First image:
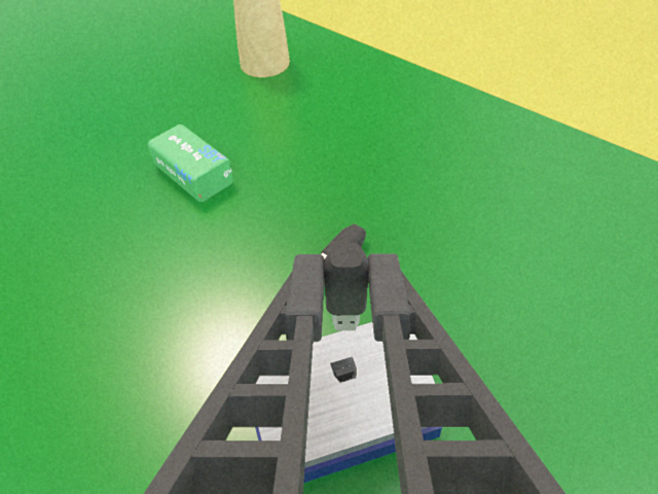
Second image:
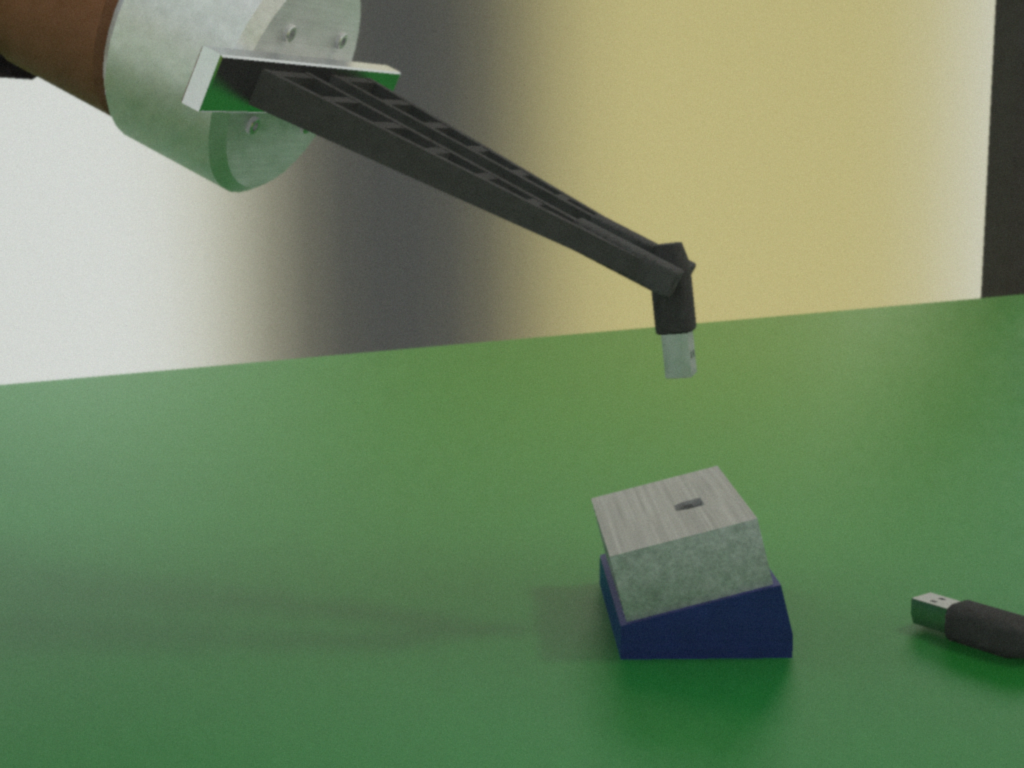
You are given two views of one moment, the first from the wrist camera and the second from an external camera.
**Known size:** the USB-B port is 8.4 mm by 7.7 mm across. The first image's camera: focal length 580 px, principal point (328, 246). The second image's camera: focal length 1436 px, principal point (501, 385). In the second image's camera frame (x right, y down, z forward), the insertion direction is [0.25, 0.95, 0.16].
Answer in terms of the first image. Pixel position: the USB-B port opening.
(344, 370)

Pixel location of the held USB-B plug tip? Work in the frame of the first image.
(345, 319)

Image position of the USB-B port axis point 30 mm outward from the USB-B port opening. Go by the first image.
(351, 344)

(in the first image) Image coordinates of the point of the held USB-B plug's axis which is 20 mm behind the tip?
(346, 286)

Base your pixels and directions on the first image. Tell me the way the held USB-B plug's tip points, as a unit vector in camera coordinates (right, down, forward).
[0.02, 0.56, 0.83]

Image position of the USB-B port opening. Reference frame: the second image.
(688, 504)

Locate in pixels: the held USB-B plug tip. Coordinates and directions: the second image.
(680, 376)

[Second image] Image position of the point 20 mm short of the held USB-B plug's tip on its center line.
(673, 301)

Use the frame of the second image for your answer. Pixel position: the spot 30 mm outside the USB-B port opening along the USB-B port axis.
(662, 398)

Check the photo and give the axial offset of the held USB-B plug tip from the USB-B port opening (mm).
34.8

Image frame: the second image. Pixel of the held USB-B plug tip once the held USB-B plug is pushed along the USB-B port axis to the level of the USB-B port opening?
(711, 498)

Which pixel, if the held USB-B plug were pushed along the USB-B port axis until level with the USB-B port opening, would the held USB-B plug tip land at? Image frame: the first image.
(339, 353)

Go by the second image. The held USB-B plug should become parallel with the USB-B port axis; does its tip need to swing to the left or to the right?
Right

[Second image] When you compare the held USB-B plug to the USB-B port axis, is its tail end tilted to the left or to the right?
Right

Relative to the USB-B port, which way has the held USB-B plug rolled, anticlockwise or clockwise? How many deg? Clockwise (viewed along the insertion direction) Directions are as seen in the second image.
18° clockwise

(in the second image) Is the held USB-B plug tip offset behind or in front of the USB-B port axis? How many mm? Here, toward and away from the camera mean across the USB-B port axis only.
0.6 mm behind

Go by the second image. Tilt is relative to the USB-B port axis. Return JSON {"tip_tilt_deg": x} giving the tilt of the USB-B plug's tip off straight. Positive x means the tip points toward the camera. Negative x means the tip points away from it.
{"tip_tilt_deg": 2}

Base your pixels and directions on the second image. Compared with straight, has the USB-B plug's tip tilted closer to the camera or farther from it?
Closer to the camera.

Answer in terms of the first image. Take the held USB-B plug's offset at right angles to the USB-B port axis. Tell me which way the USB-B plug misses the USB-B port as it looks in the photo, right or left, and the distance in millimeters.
Left, 3.2 millimeters

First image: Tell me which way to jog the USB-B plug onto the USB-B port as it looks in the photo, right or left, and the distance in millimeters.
Right, 3.2 millimeters
